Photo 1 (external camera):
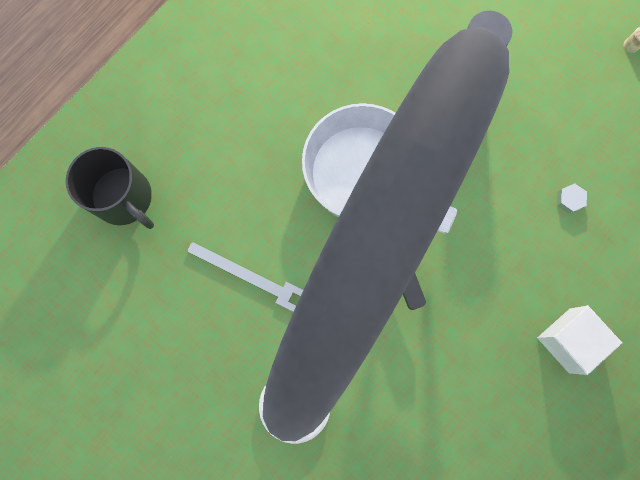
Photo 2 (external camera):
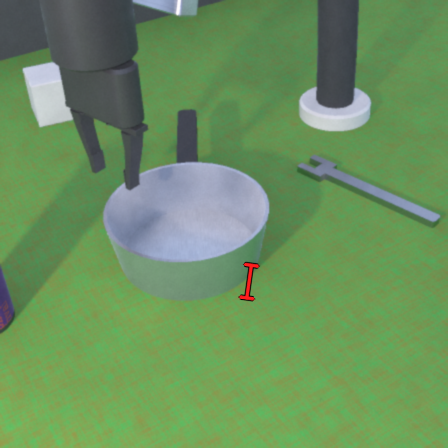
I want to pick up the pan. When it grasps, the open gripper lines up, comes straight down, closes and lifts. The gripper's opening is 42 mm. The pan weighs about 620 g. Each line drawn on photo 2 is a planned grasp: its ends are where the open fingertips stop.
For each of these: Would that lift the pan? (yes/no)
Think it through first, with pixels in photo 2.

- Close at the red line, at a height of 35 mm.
Open fingertips: (246, 297) and (251, 265)
Way in: a finger hits the pan at (244, 243).
Answer: no
